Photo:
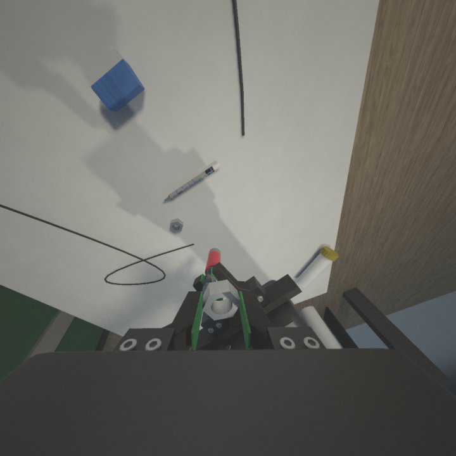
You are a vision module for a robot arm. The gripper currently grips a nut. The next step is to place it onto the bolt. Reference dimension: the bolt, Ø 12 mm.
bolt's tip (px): (210, 290)
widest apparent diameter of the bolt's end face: 16 px
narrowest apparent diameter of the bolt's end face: 14 px
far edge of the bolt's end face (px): (210, 297)
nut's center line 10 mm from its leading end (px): (221, 306)
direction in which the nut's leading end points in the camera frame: [-0.14, -0.34, 0.93]
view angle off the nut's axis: 43.1°
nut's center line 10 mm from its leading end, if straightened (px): (219, 304)
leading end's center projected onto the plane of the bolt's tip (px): (220, 281)

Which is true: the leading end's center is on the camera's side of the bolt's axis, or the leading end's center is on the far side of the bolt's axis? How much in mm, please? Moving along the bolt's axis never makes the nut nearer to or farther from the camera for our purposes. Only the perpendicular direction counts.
camera's side, 7.8 mm

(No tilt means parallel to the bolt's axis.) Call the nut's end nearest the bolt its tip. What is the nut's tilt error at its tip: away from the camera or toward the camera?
The tip is off by 6.3° toward the camera.

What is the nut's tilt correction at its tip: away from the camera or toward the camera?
The tip needs 6.3° away from the camera.

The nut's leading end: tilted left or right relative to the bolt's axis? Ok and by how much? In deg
left, 7.2°

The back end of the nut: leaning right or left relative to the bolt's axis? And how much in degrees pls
right, 7.2°
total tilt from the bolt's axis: 9.6°
